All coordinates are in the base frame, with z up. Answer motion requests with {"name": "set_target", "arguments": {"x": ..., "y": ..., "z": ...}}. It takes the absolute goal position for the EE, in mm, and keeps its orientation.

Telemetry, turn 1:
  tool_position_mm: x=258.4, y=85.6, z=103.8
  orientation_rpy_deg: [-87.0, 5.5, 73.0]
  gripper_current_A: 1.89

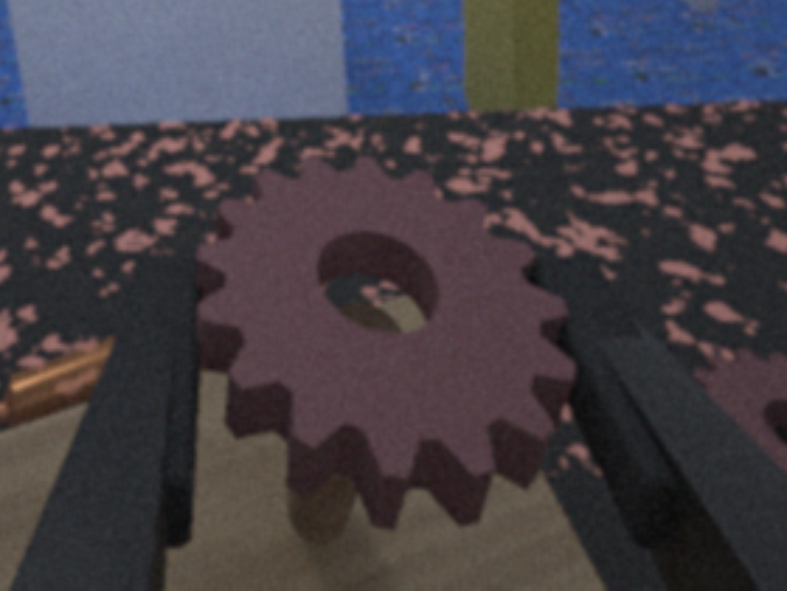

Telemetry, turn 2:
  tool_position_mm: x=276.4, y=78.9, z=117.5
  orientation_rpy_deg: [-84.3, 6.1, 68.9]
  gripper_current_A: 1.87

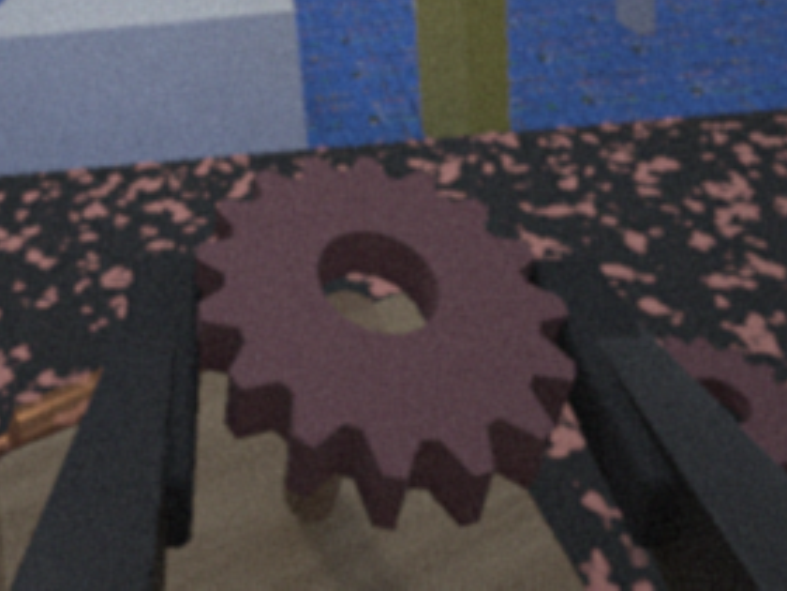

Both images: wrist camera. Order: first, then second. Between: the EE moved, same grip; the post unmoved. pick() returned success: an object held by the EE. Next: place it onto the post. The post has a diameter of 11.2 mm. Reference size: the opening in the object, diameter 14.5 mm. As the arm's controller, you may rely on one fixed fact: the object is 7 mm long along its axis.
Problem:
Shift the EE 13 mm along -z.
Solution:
{"name": "set_target", "arguments": {"x": 276.4, "y": 78.9, "z": 104.5}}
